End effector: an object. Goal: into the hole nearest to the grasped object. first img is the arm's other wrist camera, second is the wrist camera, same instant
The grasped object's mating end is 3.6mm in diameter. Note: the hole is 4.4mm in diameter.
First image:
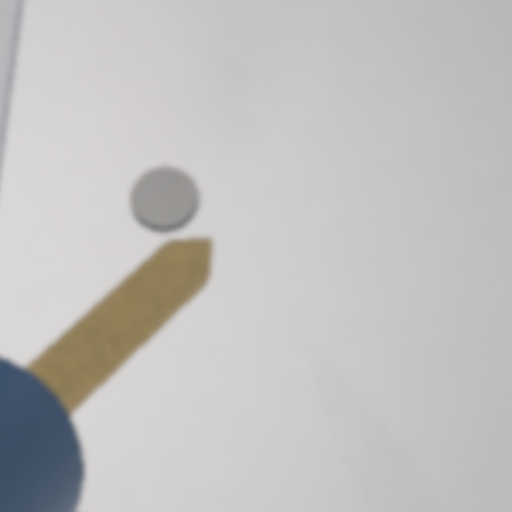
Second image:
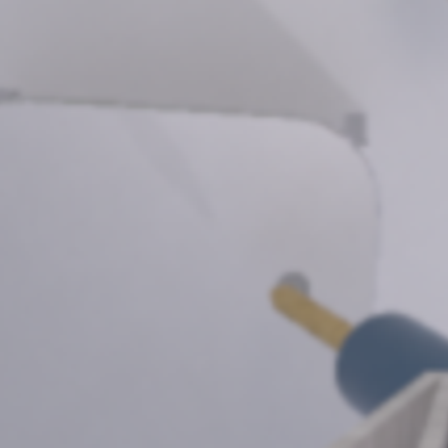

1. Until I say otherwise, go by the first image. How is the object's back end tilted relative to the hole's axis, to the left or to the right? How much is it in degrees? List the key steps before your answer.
Leading end at (209, 241)
30 mm back along its center line: (37, 400)
If it were straight, that would be at (247, 396)
The difference has a component of 206.3 px to the left
At about 19.26 px/mm, that's 206.3 / 19.26 = 10.7 mm
Its back end leans asin(10.7 / 30) = 21° that way, so its leading end points to the right
Final answer: left, 21°
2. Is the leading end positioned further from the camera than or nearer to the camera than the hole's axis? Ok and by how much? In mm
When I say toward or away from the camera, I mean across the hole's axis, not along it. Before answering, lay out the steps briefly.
The first image: leading end at (209, 241), hole at (164, 199)
The second image: leading end at (271, 290), hole at (293, 287)
Let g be the gap along the axis, d the offset away from the first image's camera, and s the offset to the right in the first image
s ≈ 2.1 mm
In the first image it looks 3.1 mm out along the axis: 0.26 g + 0.96 d - 0.02 s = 3.1
In the second image it looks 0.7 mm out along the axis: 0.28 g - 0.86 d + 0.43 s = 0.7
Solving: g = 5.1 mm, d = 1.9 mm
Final answer: further, 1.9 mm
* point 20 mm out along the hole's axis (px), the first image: (183, 290)
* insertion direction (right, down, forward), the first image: [0.13, -0.29, 0.95]
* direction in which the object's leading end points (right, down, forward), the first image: [0.47, -0.30, 0.83]
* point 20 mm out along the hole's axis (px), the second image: (286, 334)
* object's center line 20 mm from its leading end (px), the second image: (325, 325)
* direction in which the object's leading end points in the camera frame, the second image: [-0.47, -0.26, 0.84]
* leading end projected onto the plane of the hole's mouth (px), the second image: (273, 279)
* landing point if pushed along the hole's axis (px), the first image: (204, 219)
